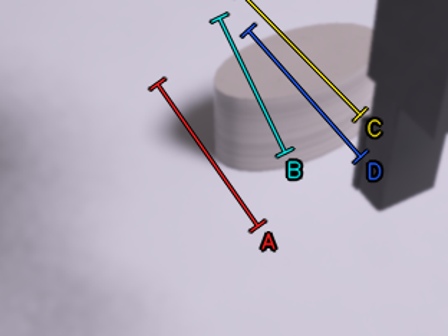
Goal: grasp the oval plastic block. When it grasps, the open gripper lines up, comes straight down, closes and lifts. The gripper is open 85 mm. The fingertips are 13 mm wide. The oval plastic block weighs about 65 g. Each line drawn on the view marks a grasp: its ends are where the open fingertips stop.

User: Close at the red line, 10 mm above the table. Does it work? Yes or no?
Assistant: No
